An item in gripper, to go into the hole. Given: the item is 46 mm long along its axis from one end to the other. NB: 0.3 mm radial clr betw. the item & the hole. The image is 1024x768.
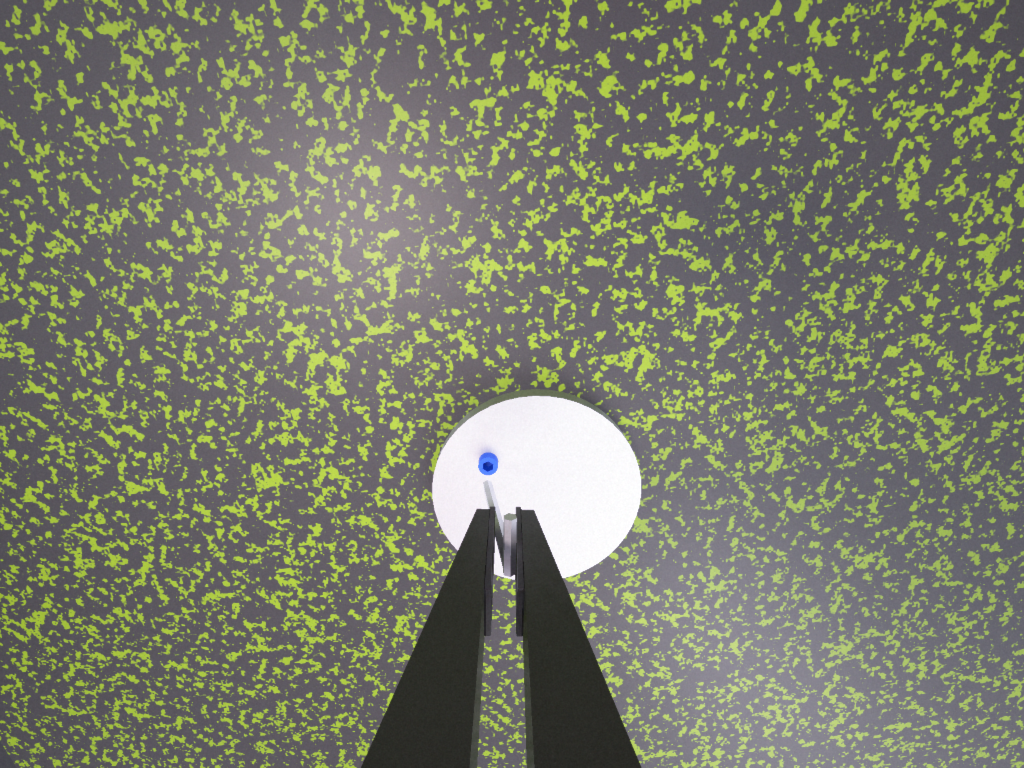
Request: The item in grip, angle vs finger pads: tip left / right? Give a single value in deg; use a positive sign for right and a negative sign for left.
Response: -10

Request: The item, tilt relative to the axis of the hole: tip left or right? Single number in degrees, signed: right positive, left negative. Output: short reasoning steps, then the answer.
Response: Tip at [487, 484]
30 mm back along its center line: [500, 535]
If it were straight, that would be at [482, 534]
The difference has a component of 17.9 px right
At about 3.4 px/mm, that's 17.9 / 3.4 = 5.3 mm
Its tail end leans asin(5.3 / 30) = 10° that way, so its tip points left
Final answer: -10

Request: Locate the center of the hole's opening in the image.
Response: [488, 466]

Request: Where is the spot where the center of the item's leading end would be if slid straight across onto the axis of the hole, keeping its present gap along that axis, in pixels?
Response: [486, 485]

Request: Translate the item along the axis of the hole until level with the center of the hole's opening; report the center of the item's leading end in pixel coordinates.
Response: [488, 465]
